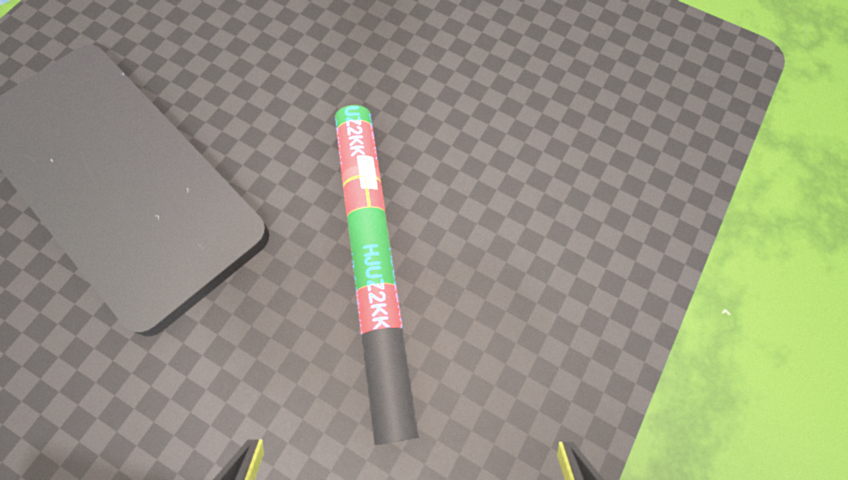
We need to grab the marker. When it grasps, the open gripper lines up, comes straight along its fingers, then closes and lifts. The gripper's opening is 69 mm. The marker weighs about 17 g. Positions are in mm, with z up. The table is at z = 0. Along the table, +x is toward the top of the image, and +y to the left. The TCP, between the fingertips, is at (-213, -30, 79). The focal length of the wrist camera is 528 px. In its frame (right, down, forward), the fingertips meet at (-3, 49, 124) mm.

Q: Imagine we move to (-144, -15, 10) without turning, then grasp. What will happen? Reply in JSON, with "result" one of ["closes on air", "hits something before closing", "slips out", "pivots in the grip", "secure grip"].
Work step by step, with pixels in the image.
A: Open fingertips: (288, 262) and (460, 264)
Their height above the table: 10 mm
Way in: clear.
The fingers overlap it by 10 mm from their tips.
Width at the pads: 15 mm
Once gripped, the pads press on it about 15° from head-on.
Weight: about 17 g
Center of mass: (372, 260)
The pads can hold that.
Answer: {"result": "secure grip"}
